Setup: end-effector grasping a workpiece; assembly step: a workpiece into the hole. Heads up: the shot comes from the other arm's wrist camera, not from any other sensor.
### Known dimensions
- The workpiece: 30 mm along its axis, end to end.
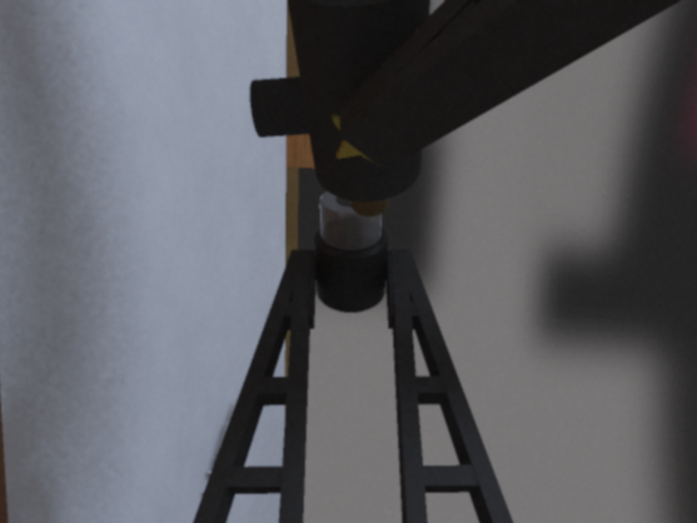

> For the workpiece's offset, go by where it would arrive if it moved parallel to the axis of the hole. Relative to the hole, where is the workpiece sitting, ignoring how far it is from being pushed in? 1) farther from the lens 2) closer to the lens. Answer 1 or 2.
2

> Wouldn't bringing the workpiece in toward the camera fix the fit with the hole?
No

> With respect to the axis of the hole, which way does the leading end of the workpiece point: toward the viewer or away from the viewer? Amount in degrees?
14° away

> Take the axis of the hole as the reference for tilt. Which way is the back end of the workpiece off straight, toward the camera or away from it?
Toward the camera, by 14°.

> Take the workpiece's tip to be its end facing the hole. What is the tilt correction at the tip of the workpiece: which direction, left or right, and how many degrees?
Left, 4°

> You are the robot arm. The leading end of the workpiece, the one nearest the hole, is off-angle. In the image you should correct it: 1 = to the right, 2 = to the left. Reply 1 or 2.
2

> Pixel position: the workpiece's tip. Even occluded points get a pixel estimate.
[369, 204]

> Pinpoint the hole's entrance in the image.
[351, 198]

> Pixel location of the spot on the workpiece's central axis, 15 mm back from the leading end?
[364, 111]

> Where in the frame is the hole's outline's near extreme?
[350, 206]

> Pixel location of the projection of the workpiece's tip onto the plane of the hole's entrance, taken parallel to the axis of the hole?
[367, 269]

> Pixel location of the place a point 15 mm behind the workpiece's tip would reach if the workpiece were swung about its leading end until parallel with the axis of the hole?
[373, 97]
